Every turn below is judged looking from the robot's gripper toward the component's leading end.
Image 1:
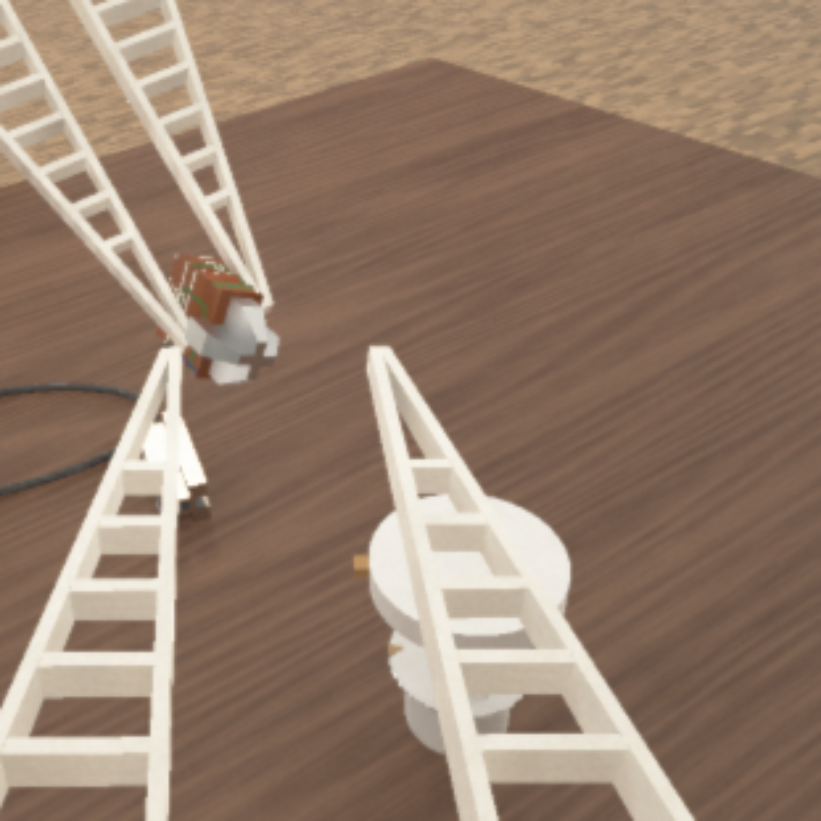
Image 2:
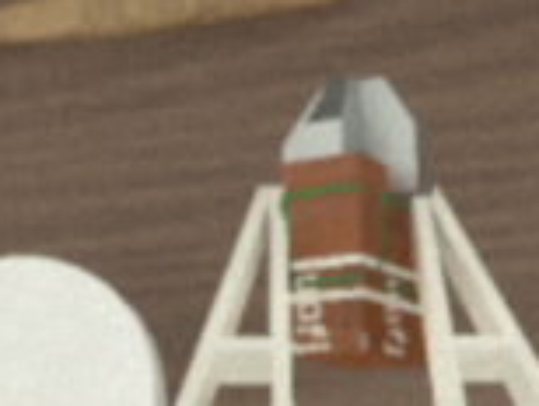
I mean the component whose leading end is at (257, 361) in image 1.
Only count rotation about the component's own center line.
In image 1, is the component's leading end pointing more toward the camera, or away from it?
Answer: toward

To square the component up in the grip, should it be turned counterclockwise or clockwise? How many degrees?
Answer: 31 deg clockwise
